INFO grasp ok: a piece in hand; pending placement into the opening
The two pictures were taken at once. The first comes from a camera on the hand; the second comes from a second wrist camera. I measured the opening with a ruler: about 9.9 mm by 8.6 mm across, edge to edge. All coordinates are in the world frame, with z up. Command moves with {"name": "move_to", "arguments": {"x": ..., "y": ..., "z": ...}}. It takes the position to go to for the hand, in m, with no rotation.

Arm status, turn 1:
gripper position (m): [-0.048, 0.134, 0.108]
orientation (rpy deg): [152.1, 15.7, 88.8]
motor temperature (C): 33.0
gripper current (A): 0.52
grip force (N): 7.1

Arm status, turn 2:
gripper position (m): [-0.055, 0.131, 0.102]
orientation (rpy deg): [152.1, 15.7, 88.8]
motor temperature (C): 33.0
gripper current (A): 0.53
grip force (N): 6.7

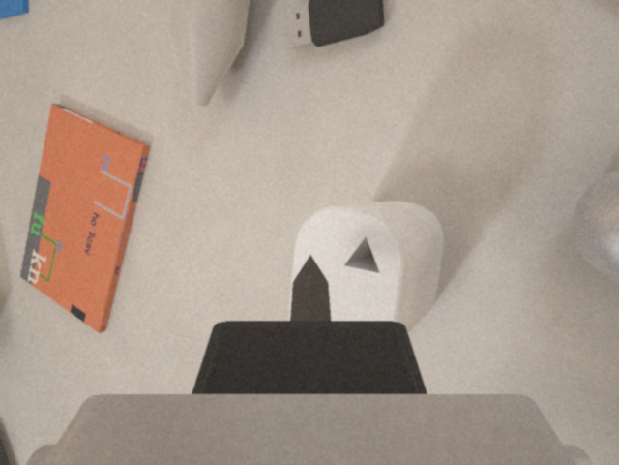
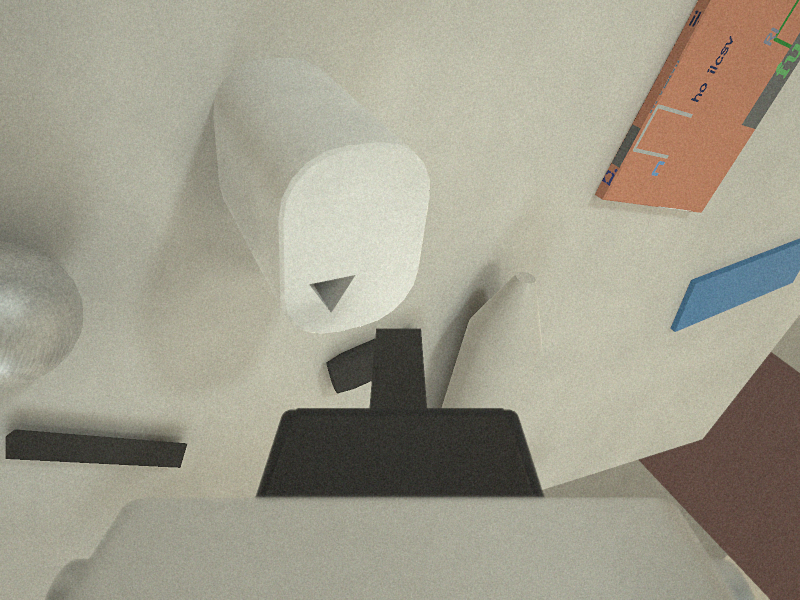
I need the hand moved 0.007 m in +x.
{"name": "move_to", "arguments": {"x": -0.048, "y": 0.131, "z": 0.102}}
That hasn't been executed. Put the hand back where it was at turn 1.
{"name": "move_to", "arguments": {"x": -0.048, "y": 0.134, "z": 0.108}}
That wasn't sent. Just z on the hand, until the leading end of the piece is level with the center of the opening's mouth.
{"name": "move_to", "arguments": {"x": -0.055, "y": 0.131, "z": 0.083}}
